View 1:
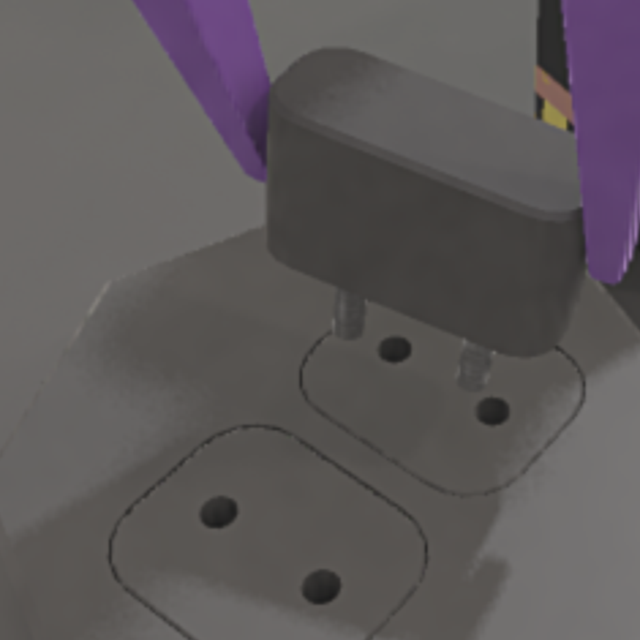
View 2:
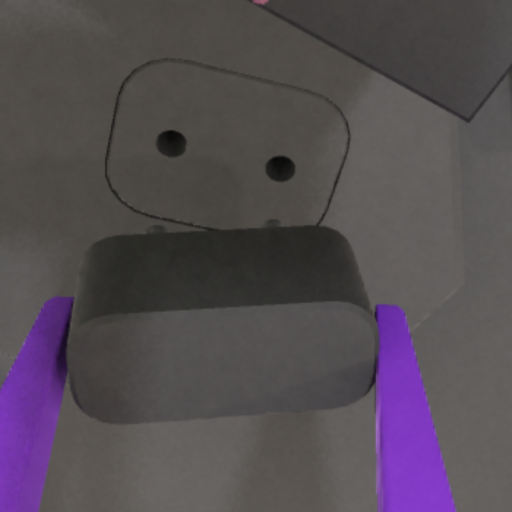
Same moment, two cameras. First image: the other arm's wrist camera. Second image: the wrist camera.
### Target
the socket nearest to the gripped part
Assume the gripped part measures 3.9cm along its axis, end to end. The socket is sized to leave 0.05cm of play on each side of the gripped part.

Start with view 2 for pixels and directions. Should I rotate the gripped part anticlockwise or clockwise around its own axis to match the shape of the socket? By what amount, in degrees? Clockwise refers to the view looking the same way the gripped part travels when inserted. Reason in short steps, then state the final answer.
Across its tip, its midline runs from (144, 236) to (284, 228)
Matched to the socket, that would run from (145, 219) to (282, 245)
So it's rolled about 15° anticlockwise
Answer: Clockwise, 15°

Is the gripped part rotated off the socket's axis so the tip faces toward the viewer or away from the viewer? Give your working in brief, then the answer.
If it were straight, the gripped part would be seen about 36° from end-on
It's seen about 27° from end-on
Its rear end leans 36 - 27 = 9° toward the viewer, so its tip points away from the viewer
Answer: Away

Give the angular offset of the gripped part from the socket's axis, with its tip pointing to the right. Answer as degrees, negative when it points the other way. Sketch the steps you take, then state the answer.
Tip at (215, 232)
30 mm back along its center line: (223, 329)
If it were straight, that would be at (203, 355)
The difference has a component of 17.6 px to the right
At about 7.09 px/mm, that's 17.6 / 7.09 = 2.5 mm
Its rear end leans asin(2.5 / 30) = 5° that way, so its tip points to the left
Answer: -5

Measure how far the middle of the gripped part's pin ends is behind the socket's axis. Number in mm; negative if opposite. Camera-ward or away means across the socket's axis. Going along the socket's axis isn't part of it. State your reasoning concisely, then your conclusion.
View 2: tip at (215, 232), socket at (226, 156)
View 1: tip at (409, 357), socket at (443, 379)
Let g be the gap along the axis, d the offset away from view 2's camera, and s the offset to the right in view 2
s ≈ -0.7 mm
In view 2 it looks 12.6 mm out along the axis: 0.53 g + 0.85 d = 12.6
In view 1 it looks 3.4 mm out along the axis: 0.61 g - 0.66 d - 0.44 s = 3.4
Solving: g = 12.6 mm, d = 7.0 mm
Answer: +7.0
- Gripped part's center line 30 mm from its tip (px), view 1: (434, 188)
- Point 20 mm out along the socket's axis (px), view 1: (438, 291)
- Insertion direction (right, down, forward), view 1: [-0.05, 0.61, 0.79]
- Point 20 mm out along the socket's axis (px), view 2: (220, 224)
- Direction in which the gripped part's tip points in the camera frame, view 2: [-0.13, -0.49, 0.86]
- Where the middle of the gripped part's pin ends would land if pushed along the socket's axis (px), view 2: (219, 190)
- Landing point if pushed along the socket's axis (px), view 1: (413, 410)
